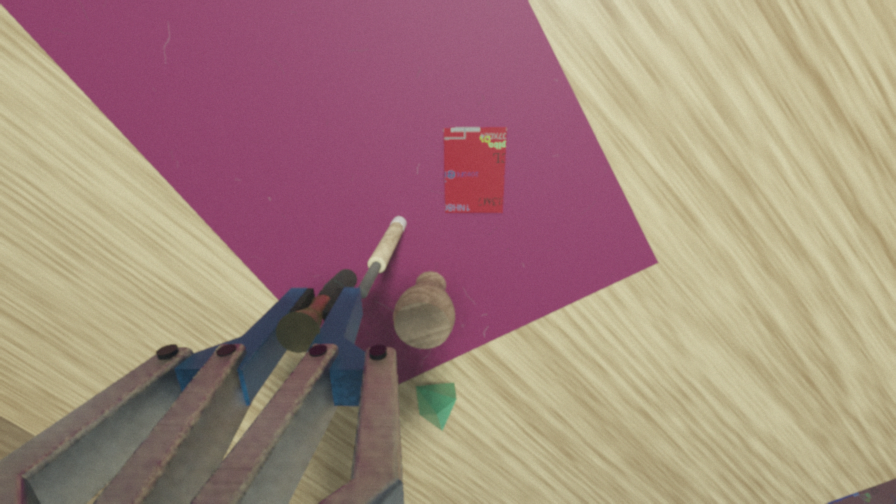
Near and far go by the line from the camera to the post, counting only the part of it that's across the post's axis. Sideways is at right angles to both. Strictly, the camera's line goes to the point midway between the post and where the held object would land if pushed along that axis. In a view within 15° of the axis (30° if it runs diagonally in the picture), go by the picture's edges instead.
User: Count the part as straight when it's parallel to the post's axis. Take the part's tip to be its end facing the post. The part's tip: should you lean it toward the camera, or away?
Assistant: toward
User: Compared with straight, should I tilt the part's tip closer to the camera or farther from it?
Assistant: Closer to the camera.
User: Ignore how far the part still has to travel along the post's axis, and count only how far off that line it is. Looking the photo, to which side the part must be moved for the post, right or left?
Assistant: Right
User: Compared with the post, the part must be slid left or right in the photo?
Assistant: Right
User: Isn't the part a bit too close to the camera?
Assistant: Yes
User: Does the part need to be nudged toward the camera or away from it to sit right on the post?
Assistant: Away from it
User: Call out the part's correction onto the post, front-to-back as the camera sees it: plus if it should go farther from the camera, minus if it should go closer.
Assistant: +4 mm
